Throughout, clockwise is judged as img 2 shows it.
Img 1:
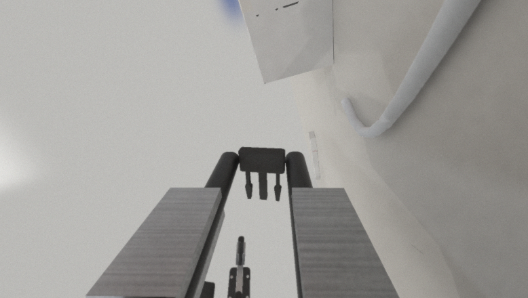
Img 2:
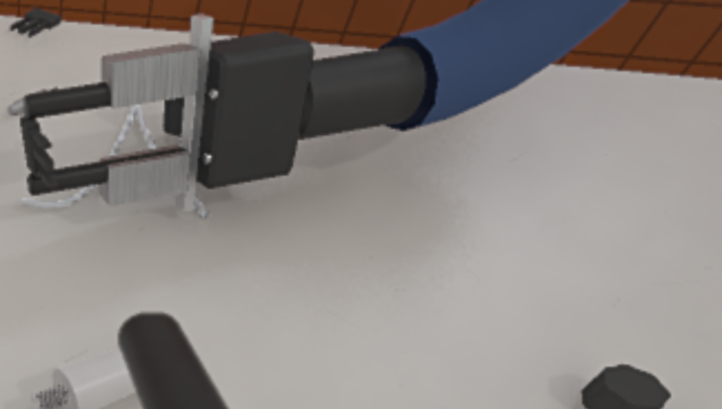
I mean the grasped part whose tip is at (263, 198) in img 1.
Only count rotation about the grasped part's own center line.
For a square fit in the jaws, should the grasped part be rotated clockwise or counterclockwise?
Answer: clockwise
